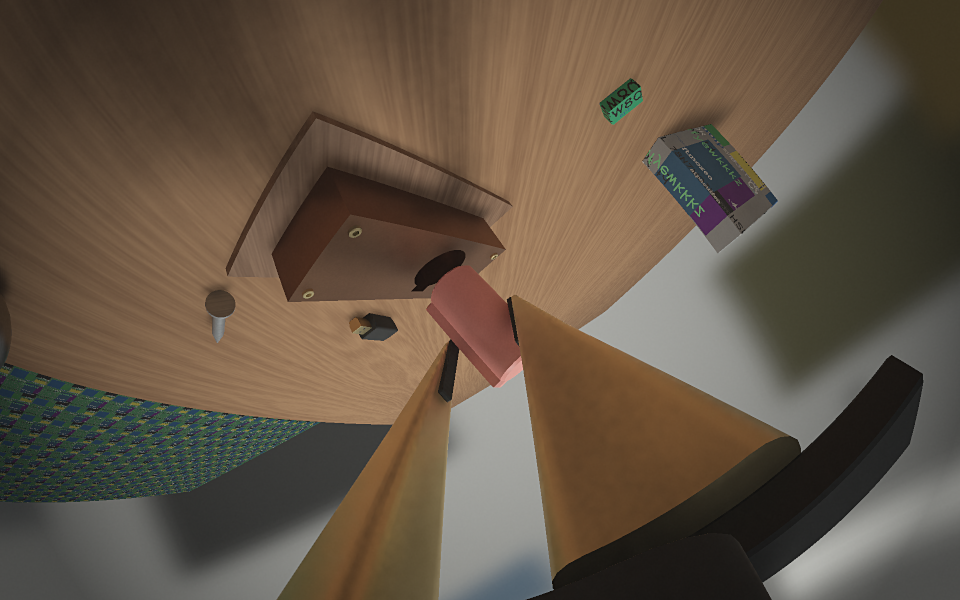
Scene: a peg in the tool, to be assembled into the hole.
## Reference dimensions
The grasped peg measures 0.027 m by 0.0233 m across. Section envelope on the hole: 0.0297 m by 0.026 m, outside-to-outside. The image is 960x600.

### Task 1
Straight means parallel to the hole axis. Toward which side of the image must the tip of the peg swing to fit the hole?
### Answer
Right
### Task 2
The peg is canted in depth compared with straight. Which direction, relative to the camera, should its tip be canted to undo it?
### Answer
Toward the camera
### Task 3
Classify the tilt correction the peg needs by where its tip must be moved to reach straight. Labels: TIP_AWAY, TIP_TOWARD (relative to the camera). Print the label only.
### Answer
TIP_TOWARD
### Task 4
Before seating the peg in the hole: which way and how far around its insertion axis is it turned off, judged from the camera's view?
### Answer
clockwise 14°
